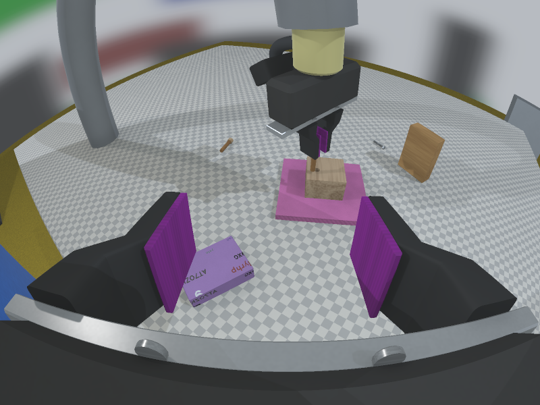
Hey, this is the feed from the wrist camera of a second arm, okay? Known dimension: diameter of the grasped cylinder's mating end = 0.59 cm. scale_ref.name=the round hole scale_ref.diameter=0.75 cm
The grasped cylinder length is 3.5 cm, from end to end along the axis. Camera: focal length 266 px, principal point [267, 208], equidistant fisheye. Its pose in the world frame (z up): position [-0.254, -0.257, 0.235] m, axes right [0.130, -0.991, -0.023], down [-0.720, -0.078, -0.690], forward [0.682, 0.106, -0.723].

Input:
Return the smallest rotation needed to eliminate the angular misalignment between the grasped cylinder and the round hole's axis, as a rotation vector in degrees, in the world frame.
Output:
[0, 0, 0]

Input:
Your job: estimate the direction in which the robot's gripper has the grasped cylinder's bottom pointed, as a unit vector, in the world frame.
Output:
[0.00, 0.00, -1.00]

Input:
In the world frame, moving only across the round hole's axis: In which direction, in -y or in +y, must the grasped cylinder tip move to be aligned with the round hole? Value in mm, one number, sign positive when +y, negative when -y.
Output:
-5.6

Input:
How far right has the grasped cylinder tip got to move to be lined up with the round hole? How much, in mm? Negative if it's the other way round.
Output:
5.1

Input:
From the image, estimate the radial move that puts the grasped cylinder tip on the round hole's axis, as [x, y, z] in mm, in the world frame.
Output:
[6.5, -5.6, 0.0]

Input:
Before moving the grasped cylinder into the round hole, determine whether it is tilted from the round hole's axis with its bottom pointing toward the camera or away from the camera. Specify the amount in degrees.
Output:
Can't tell exactly from this view: probably between 17° toward and 16° away. A closer look or another angle would help.

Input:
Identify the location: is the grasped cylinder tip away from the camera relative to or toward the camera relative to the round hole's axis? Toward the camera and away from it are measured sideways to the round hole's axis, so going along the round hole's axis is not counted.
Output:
toward
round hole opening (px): [316, 169]
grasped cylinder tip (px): [312, 170]
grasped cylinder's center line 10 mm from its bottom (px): [313, 163]
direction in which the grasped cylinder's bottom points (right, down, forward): [0.02, 0.69, 0.72]
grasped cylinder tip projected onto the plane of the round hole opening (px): [312, 172]
